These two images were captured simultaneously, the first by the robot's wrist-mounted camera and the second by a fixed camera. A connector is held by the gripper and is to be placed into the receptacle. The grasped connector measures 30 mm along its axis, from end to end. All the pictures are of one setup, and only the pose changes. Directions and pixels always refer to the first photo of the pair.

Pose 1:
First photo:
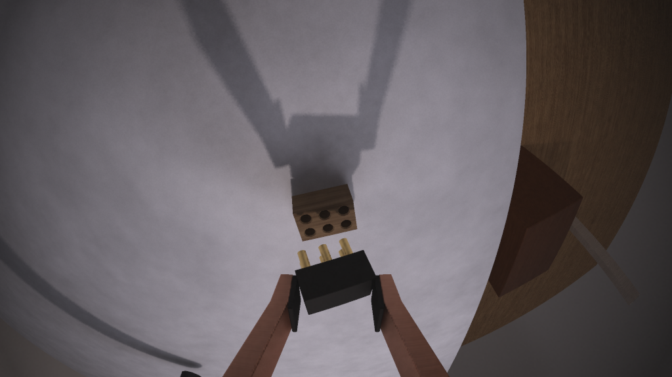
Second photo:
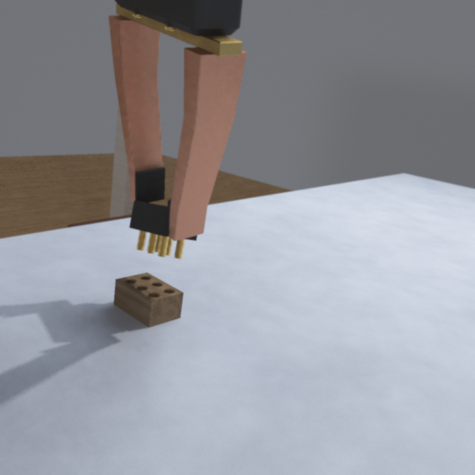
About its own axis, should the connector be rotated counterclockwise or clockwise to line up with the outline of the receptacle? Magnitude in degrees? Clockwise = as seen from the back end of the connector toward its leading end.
counterclockwise, 7°
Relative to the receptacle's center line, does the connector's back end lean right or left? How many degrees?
right, 9°
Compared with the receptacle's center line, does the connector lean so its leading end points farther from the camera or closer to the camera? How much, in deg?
closer, 13°
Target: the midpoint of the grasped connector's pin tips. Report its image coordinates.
(322, 251)
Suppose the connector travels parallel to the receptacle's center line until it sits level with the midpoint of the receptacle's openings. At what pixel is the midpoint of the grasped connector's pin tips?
(317, 224)

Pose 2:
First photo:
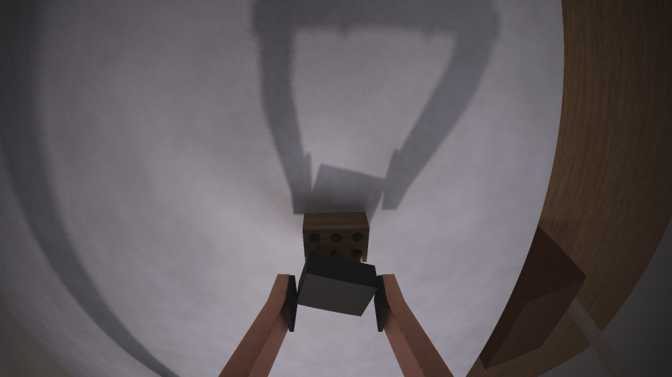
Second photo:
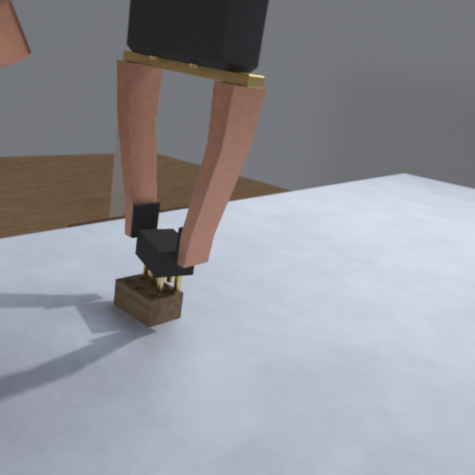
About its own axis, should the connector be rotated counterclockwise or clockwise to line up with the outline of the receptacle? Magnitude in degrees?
counterclockwise, 17°
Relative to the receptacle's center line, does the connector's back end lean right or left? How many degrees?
left, 2°
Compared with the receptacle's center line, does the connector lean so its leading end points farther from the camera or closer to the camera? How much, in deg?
farther, 1°
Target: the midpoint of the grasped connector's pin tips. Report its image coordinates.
(335, 259)
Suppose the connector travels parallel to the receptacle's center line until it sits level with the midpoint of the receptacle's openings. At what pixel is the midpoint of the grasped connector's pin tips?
(335, 259)

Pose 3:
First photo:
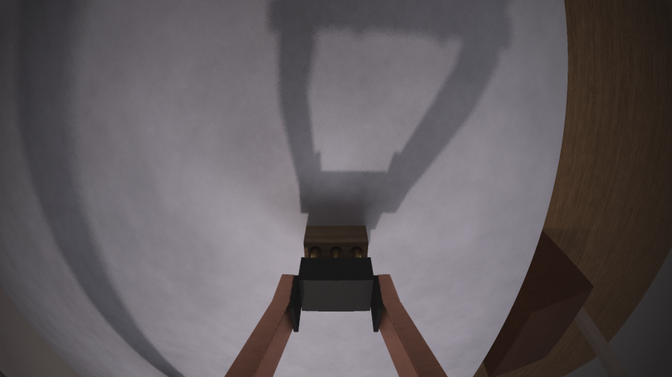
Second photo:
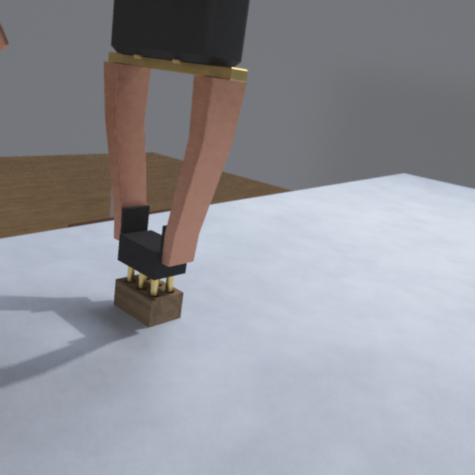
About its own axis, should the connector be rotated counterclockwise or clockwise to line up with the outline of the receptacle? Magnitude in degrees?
0°
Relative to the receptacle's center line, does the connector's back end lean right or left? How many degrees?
0°
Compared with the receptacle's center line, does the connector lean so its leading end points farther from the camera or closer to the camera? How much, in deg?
0°
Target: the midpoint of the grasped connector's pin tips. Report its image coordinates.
(336, 259)
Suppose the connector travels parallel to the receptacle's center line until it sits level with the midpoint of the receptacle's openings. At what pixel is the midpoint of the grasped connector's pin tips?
(336, 259)

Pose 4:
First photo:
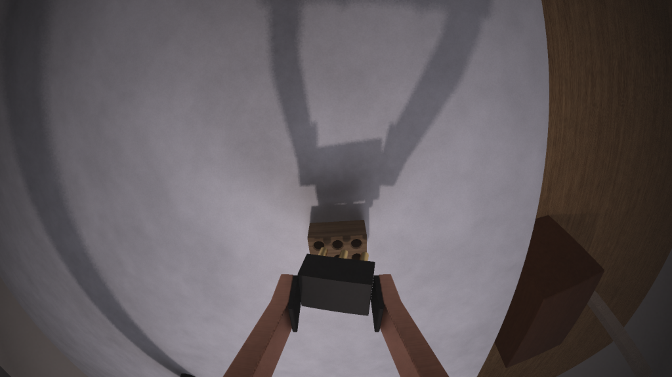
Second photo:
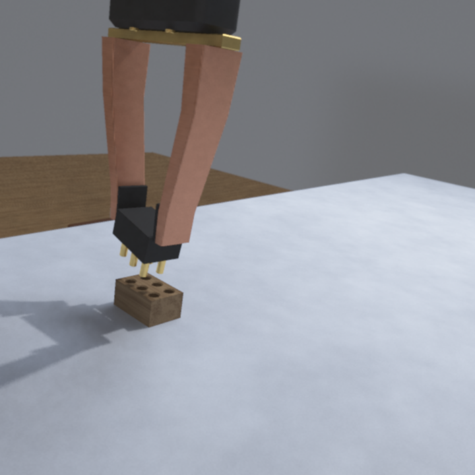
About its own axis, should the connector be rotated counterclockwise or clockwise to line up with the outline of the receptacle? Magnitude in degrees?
counterclockwise, 4°
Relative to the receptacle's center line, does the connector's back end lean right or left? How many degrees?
left, 11°
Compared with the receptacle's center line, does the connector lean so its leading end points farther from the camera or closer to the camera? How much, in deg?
farther, 1°
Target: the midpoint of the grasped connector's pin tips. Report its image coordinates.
(344, 260)
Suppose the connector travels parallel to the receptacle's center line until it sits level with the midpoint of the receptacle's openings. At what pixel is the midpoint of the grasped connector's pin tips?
(343, 245)

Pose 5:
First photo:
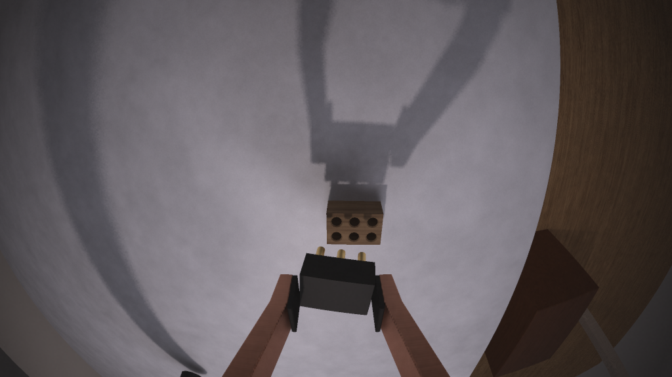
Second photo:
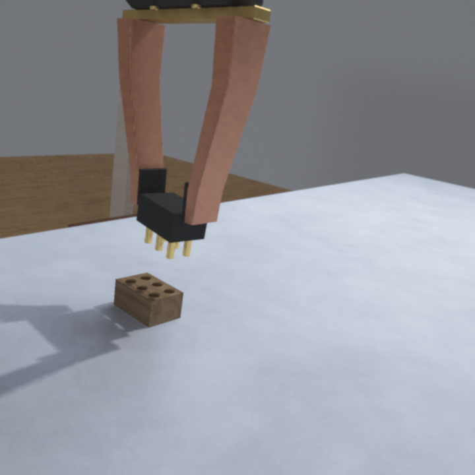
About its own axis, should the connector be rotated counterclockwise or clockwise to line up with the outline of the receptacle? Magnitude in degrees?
counterclockwise, 5°
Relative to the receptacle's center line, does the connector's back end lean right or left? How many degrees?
left, 4°
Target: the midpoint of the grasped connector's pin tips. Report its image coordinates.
(340, 260)
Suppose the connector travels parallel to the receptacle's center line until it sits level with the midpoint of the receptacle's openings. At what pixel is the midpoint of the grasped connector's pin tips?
(341, 233)
